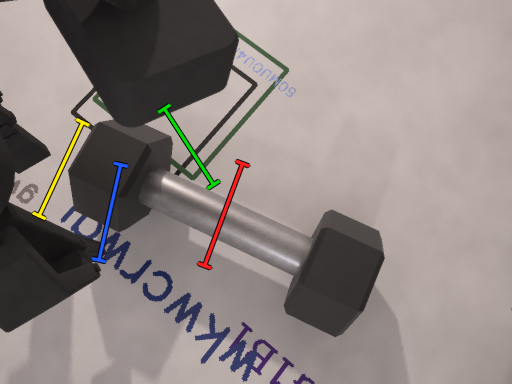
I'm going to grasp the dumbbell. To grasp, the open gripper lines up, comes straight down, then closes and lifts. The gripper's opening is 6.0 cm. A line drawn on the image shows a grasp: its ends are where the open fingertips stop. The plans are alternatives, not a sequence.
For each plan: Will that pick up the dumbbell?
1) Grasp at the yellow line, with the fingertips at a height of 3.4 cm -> No
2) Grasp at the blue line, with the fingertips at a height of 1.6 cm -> No
